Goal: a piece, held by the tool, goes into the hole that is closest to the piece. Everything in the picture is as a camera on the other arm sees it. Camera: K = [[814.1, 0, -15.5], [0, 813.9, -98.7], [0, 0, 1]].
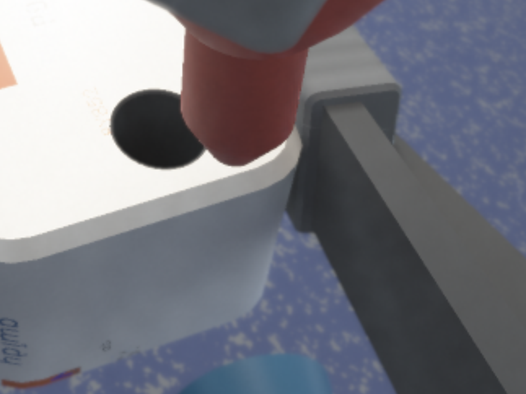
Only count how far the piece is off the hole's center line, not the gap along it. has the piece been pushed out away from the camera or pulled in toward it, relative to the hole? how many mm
pulled in toward the camera, 7.1 mm
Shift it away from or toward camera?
Away
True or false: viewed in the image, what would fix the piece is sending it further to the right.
False
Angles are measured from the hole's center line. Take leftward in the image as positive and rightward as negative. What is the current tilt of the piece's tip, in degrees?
-2°
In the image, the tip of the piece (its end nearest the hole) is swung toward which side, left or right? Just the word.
right
